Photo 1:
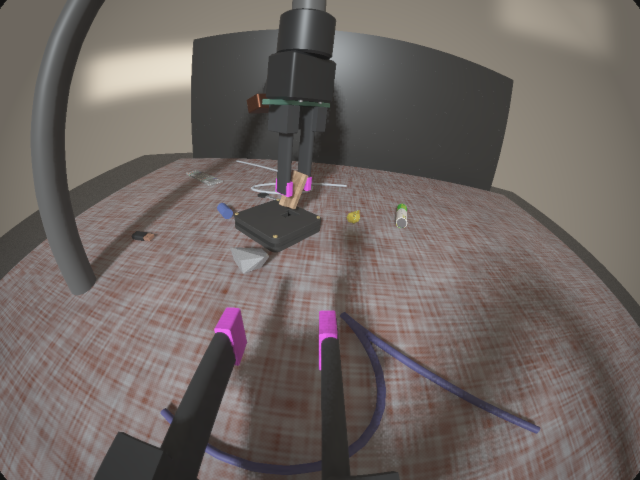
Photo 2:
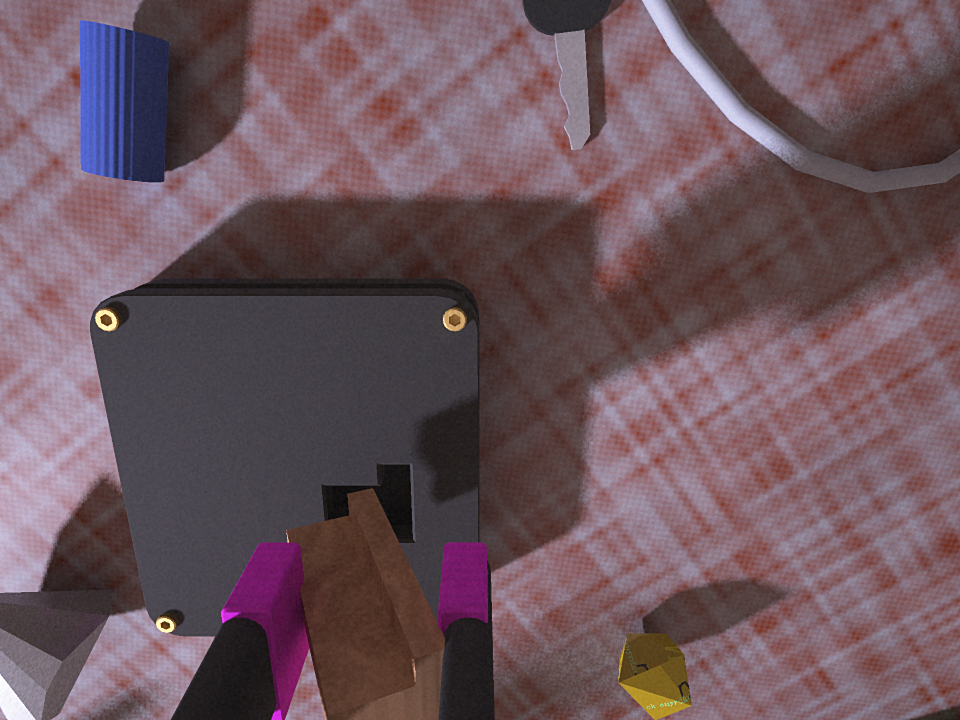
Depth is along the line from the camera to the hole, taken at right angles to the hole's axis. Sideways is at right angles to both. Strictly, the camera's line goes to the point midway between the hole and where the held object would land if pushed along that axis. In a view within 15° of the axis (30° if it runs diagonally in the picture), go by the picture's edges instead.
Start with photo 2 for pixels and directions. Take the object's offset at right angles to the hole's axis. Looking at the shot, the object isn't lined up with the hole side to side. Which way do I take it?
Right
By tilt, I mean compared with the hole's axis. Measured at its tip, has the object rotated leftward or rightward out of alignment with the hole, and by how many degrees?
Leftward, 23°
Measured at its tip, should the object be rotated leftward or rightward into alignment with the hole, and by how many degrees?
Rightward, 23°
